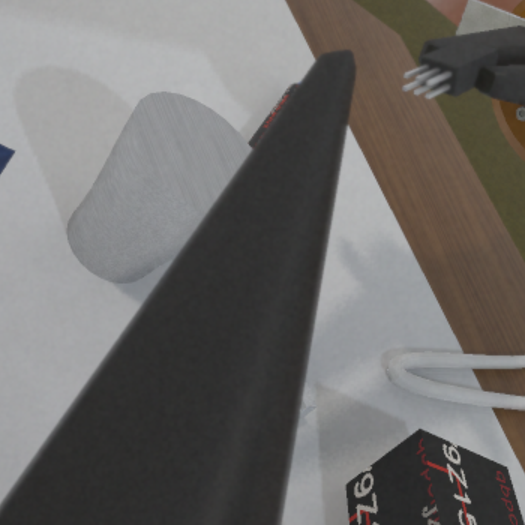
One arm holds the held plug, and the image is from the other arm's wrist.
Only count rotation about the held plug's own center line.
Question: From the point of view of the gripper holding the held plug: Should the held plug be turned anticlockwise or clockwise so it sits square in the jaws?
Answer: anticlockwise
